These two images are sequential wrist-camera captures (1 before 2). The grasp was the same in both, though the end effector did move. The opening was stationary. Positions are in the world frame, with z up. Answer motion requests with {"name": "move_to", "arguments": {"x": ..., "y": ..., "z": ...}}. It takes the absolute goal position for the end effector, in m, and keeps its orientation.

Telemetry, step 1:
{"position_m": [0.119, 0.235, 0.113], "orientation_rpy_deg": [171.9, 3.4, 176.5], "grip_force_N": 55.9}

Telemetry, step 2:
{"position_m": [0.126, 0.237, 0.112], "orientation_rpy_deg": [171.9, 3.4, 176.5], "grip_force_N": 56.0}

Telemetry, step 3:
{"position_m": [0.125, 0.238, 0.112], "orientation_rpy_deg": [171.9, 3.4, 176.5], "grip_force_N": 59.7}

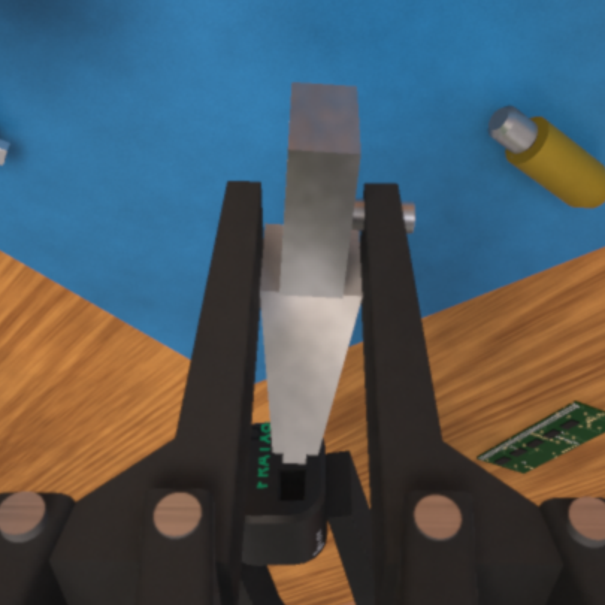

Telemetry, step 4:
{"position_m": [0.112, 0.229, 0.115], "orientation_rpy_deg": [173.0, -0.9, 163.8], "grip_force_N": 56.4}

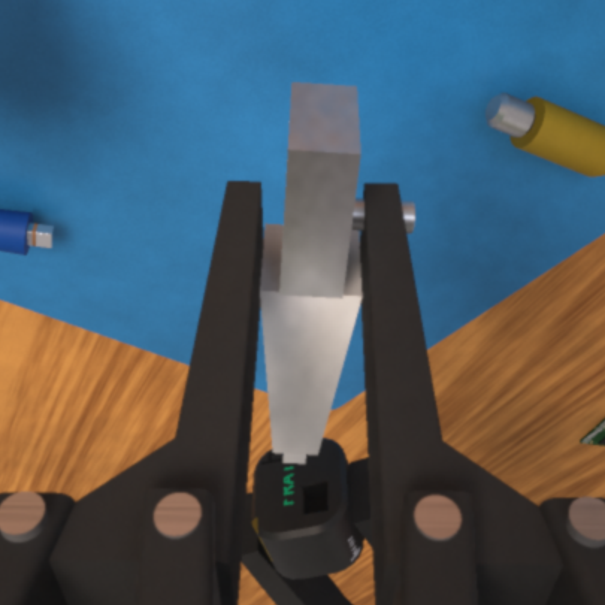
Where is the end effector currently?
[0.112, 0.229, 0.115]
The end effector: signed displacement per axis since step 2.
[-0.014, -0.008, 0.003]
